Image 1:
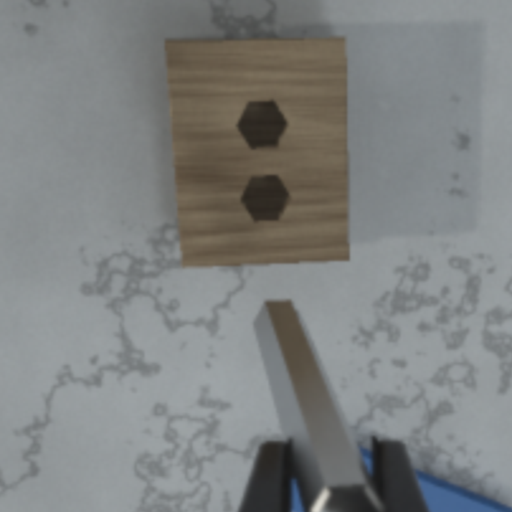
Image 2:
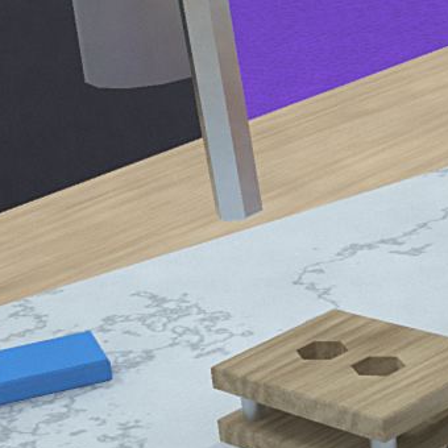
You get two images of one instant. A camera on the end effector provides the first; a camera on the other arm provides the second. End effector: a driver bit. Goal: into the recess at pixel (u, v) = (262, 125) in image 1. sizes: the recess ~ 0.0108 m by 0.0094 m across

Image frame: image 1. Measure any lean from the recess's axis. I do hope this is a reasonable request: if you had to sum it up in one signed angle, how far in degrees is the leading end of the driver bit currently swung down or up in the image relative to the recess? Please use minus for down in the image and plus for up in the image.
+3°

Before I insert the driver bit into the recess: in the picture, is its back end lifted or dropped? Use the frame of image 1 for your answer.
Dropped

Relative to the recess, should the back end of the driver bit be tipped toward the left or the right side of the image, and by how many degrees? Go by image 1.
Toward the left side, 2 degrees

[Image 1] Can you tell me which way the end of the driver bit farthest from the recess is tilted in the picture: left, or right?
Right

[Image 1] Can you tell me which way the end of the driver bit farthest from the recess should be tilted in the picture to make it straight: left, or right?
Left

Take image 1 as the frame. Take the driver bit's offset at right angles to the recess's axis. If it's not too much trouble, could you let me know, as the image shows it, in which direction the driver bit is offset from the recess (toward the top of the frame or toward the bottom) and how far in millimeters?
Toward the bottom of the frame, 34.5 mm
